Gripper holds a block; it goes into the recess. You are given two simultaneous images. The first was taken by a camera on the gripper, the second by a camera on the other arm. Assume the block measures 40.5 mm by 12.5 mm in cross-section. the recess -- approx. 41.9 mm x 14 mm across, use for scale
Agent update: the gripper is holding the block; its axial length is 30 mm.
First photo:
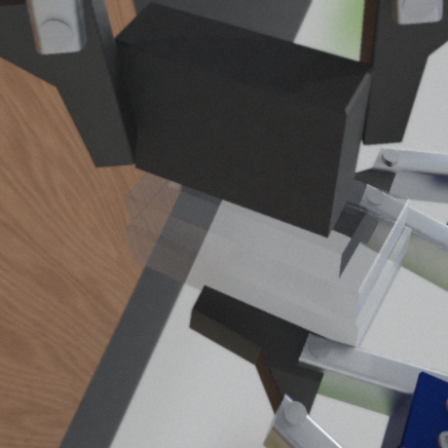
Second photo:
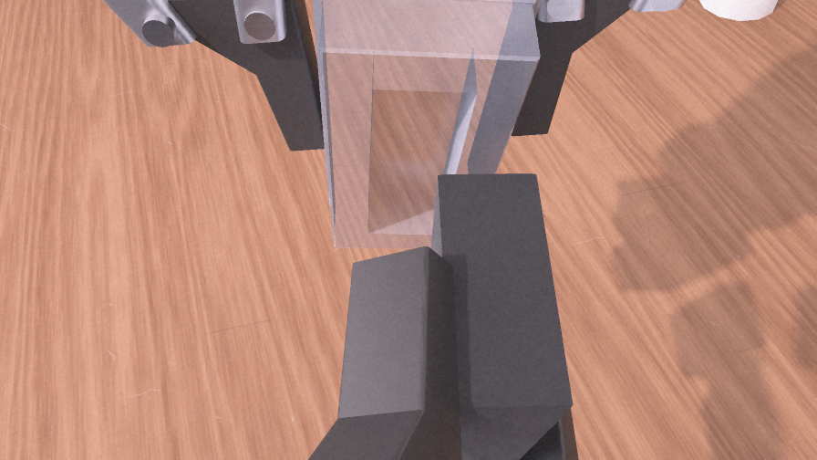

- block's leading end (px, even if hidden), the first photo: (242, 181)
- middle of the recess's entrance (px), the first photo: (265, 196)
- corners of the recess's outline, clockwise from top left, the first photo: (201, 147), (368, 208), (341, 254), (167, 185)
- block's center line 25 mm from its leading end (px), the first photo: (240, 76)
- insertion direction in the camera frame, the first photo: [0.04, 0.62, 0.78]
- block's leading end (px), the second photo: (470, 247)
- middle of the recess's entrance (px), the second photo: (412, 176)
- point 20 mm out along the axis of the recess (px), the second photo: (415, 290)
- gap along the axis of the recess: 12.7 mm
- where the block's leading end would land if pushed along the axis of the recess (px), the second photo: (465, 178)
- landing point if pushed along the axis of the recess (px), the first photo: (245, 223)
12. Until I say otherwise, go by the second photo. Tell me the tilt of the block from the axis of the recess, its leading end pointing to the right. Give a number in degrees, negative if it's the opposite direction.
-1
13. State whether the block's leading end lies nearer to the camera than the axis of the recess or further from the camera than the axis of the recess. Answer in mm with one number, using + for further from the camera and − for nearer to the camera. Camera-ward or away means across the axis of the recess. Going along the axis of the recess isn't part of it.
1.5
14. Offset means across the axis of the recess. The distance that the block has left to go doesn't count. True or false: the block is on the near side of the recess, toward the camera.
False
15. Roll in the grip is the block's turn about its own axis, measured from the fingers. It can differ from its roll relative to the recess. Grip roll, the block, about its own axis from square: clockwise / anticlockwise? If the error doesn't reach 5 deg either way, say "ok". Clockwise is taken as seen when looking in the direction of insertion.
clockwise
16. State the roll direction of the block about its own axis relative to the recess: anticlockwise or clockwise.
anticlockwise
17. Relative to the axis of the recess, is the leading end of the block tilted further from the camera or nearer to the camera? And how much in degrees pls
further, 3 deg
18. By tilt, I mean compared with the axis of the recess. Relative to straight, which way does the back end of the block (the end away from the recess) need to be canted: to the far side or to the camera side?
Far side
